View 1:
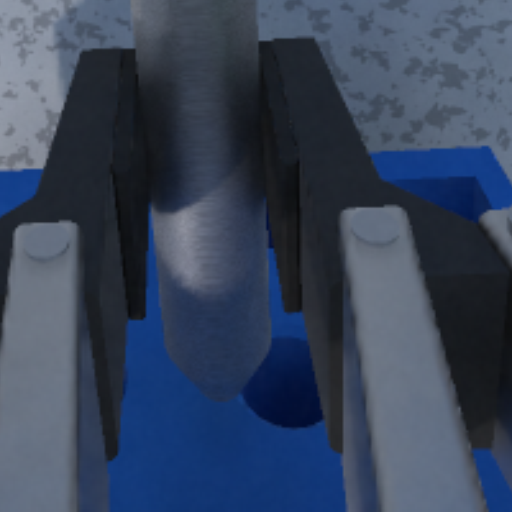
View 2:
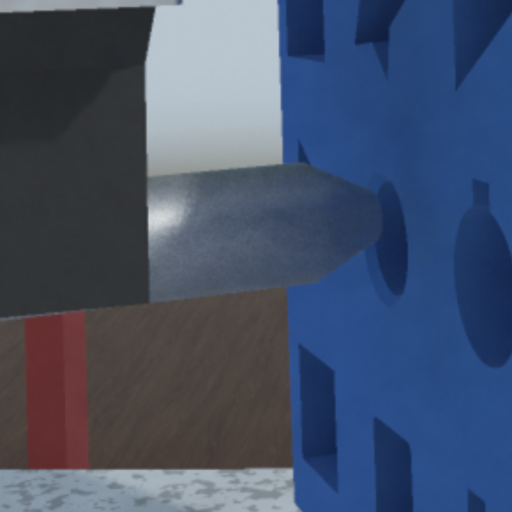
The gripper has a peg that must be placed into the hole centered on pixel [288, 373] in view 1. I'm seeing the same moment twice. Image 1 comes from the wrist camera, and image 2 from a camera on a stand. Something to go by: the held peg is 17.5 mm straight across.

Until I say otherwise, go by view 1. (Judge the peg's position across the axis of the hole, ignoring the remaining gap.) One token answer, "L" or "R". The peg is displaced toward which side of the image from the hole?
L
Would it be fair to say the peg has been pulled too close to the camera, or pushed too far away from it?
pulled
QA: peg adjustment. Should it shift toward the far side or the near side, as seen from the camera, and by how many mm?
Far side, 6.6 mm
